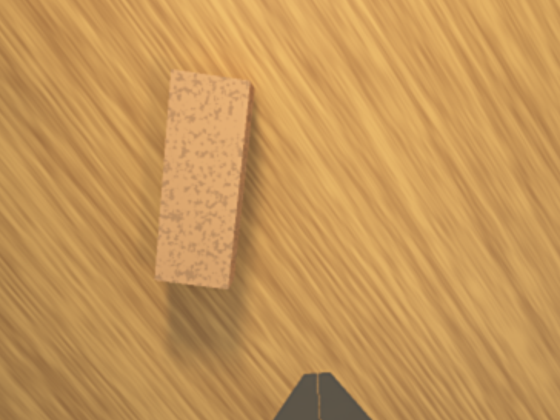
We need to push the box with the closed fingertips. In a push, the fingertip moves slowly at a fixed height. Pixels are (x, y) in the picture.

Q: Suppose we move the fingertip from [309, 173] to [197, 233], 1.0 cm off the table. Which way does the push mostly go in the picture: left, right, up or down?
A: left

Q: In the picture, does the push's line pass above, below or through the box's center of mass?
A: Below it

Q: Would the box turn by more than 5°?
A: Yes.
